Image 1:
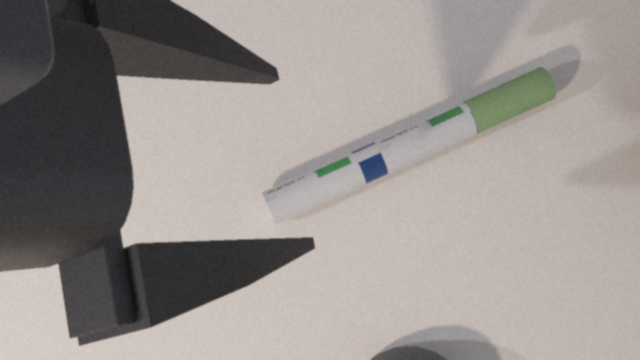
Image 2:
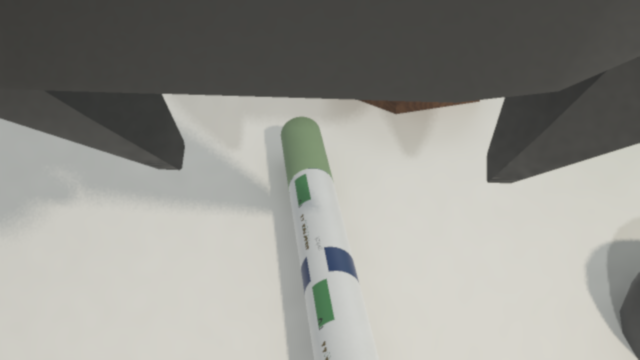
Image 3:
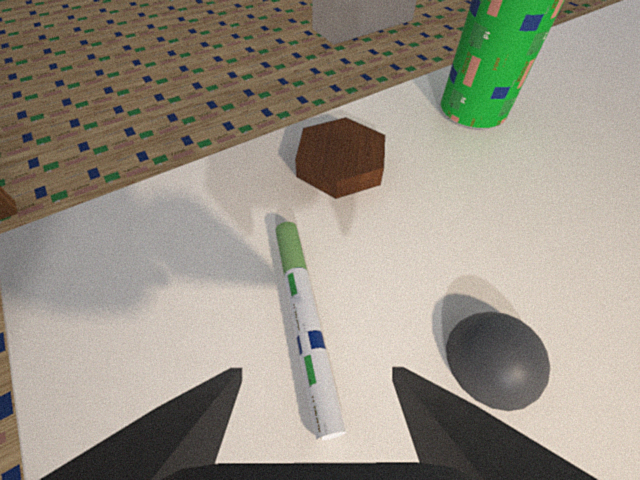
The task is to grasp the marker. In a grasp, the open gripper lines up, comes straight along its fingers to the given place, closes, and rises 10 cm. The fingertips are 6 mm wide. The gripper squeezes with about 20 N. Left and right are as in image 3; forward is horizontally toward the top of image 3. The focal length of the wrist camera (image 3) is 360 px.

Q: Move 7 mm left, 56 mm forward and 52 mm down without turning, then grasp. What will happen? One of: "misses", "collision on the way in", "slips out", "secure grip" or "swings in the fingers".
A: slips out

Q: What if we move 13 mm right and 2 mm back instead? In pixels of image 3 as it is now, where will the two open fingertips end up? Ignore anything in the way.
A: (274, 378) and (424, 377)

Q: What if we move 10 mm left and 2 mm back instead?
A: (216, 379) and (367, 378)

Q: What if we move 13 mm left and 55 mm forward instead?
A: (231, 259) and (353, 259)

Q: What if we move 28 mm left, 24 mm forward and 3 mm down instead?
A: (189, 321) and (323, 321)

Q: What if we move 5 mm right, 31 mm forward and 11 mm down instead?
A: (264, 314) and (390, 314)

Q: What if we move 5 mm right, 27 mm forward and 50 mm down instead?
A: (272, 350) and (380, 350)

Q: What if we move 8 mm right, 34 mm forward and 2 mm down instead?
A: (268, 299) and (398, 299)

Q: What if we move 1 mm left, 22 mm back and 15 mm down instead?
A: (239, 439) and (388, 438)
